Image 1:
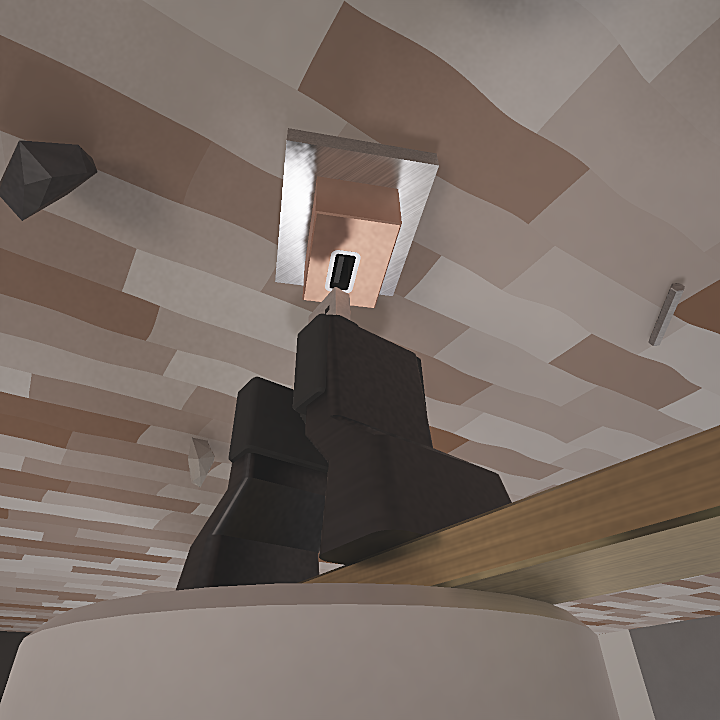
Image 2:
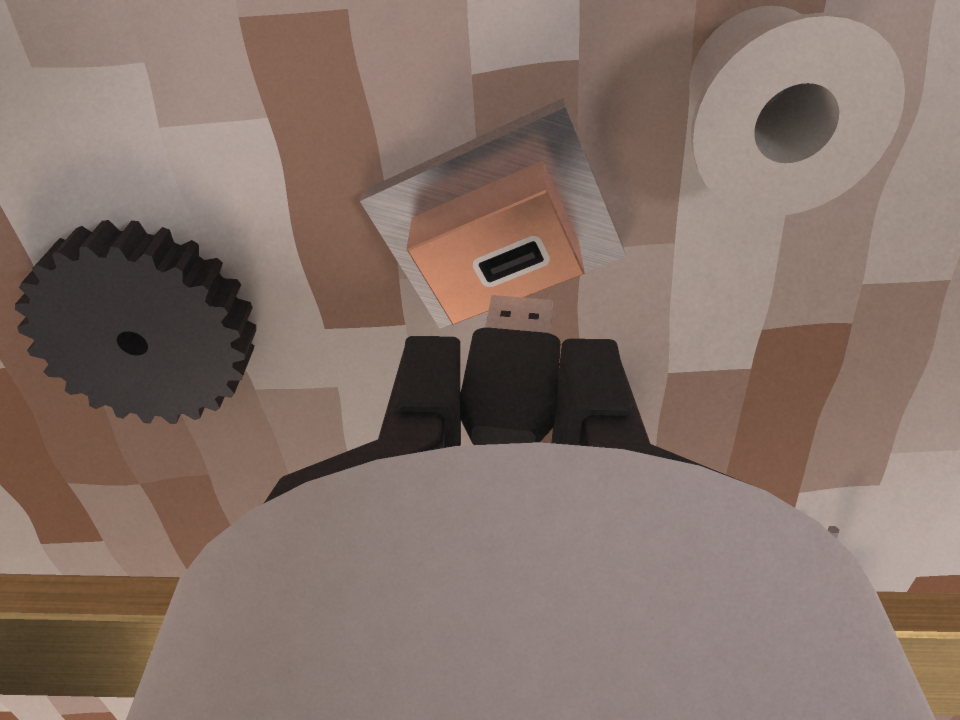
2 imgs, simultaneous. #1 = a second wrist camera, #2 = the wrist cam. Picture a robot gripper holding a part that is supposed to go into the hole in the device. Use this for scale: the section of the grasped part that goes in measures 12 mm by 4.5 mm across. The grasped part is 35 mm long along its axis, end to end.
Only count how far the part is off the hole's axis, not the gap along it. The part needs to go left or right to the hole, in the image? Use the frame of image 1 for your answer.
Right

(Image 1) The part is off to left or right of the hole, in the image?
Left

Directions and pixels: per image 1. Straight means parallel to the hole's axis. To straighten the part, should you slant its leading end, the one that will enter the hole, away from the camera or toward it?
toward

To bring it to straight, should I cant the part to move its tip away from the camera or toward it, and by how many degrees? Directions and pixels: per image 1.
Tip toward the camera, 7.5°

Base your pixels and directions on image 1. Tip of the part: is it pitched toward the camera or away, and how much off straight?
Away, 7.5°

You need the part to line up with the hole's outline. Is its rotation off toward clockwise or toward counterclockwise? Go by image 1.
It's off toward clockwise.

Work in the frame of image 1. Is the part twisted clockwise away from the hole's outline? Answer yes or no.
Yes
